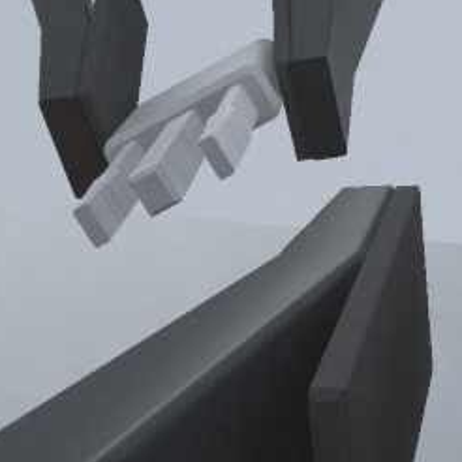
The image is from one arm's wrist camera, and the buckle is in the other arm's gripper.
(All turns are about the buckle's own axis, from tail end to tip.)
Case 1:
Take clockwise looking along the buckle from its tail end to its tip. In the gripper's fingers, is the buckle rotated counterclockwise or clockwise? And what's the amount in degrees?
Clockwise, 20.0 degrees
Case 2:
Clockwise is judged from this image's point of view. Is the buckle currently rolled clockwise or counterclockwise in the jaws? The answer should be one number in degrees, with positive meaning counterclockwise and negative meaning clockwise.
20.0
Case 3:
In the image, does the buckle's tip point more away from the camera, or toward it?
Toward
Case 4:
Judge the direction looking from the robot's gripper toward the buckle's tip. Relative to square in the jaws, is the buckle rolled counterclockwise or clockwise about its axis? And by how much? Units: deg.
Clockwise, 20.0 degrees
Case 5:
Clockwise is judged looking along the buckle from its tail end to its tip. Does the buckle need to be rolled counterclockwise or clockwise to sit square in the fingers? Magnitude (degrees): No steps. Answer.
Counterclockwise, 20.0 degrees
